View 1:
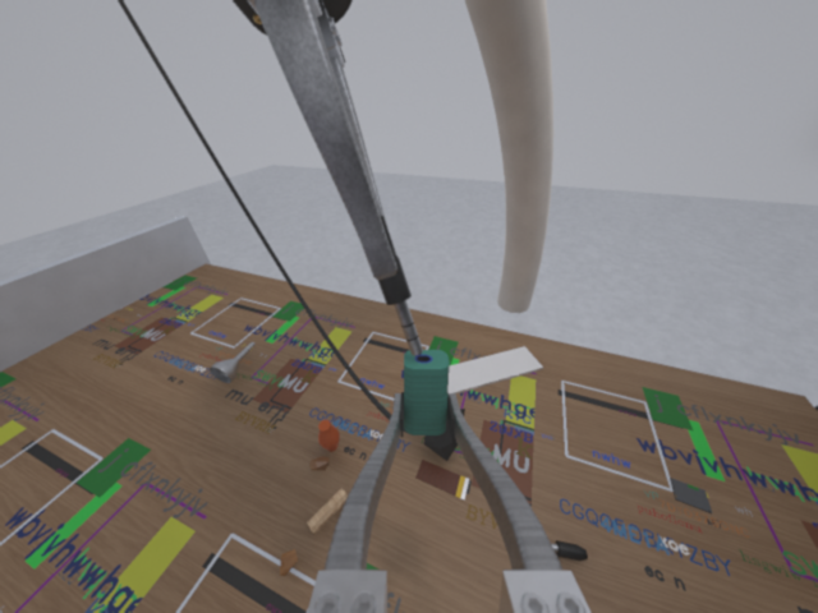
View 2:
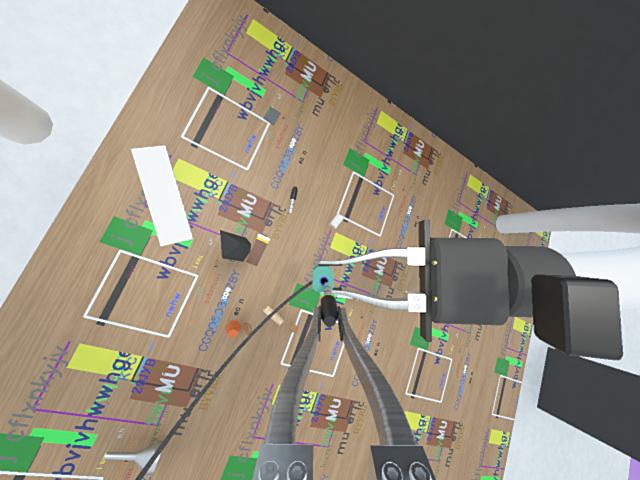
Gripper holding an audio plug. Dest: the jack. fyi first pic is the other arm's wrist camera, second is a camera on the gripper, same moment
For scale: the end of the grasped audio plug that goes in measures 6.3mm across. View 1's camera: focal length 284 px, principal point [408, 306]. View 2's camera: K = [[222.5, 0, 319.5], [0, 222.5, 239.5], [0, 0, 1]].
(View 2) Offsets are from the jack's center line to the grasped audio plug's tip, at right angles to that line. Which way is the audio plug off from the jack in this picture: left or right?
right
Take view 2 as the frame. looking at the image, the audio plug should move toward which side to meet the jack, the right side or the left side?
the left side
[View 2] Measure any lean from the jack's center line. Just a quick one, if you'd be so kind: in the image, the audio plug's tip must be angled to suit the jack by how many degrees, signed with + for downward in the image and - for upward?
+18°
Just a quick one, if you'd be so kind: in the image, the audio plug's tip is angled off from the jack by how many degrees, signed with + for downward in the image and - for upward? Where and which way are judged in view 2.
-18°
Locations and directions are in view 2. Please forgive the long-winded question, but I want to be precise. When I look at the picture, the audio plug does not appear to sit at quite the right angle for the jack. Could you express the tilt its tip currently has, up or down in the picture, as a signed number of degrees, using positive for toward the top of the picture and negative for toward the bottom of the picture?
+18°
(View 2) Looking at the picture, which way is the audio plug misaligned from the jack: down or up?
Down
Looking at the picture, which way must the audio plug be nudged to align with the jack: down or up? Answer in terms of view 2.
Up
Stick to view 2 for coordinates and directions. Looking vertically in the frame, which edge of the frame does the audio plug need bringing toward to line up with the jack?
The top edge
